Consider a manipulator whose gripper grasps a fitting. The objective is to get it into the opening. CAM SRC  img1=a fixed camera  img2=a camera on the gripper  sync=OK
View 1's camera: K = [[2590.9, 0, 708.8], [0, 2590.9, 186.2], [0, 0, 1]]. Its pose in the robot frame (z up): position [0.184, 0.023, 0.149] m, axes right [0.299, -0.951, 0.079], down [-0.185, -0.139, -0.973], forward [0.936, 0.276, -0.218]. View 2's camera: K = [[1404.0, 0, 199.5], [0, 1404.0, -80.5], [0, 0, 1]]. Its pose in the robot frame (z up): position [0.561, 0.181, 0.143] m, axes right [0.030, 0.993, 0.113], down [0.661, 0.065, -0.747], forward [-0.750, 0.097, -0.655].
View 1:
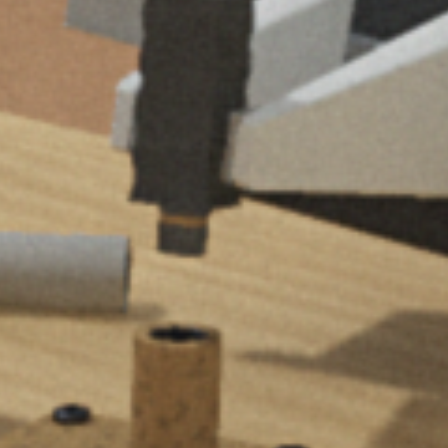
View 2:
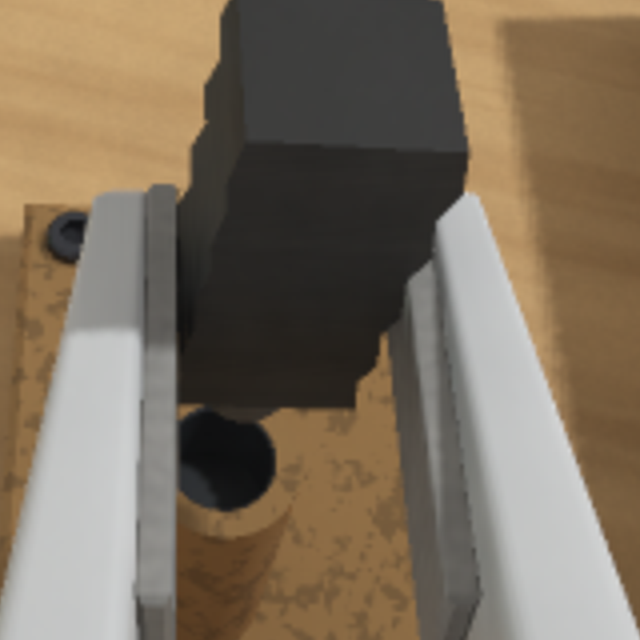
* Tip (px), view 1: (181, 253)
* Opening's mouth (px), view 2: (221, 456)
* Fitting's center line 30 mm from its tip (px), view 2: (322, 144)
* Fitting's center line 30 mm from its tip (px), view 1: (197, 45)

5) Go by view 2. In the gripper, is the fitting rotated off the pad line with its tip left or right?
Left
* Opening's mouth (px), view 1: (178, 334)

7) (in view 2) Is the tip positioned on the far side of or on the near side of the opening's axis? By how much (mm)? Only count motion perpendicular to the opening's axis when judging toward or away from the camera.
0 mm
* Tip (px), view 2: (242, 374)
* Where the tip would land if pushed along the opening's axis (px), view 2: (221, 457)
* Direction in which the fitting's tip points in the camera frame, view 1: [-0.10, 0.99, 0.11]
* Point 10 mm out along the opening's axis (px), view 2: (238, 388)

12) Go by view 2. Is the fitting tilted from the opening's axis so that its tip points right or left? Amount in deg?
Left, 2°
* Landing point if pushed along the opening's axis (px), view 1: (178, 333)

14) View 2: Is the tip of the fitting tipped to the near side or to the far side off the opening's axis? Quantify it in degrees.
Far side, 6°

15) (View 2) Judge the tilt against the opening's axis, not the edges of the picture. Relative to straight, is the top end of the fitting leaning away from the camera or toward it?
It leans 6 degrees toward the camera.
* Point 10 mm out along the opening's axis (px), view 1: (180, 267)
